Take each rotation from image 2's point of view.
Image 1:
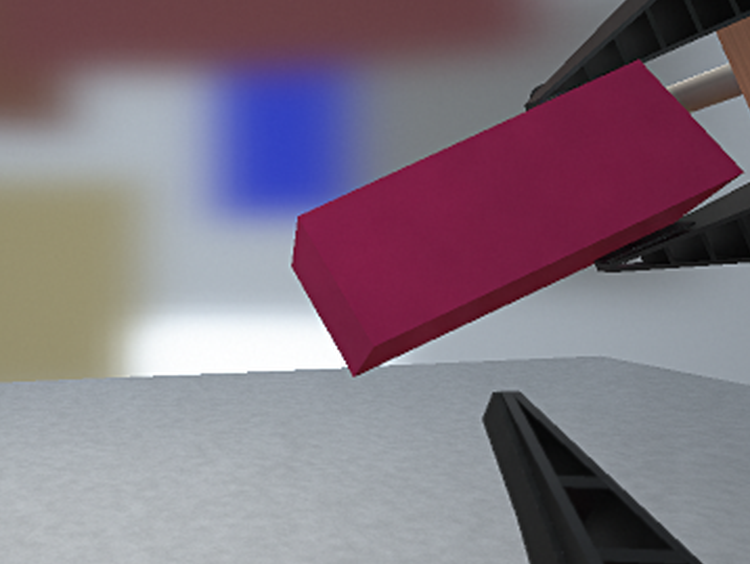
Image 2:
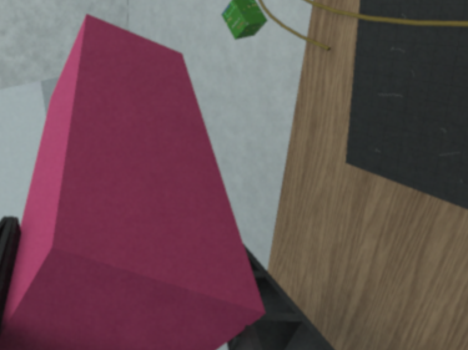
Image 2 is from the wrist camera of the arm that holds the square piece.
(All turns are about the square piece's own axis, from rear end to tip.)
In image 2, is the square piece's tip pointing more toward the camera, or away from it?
away
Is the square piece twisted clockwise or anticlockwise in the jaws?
clockwise
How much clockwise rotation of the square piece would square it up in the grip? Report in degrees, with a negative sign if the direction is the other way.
-24
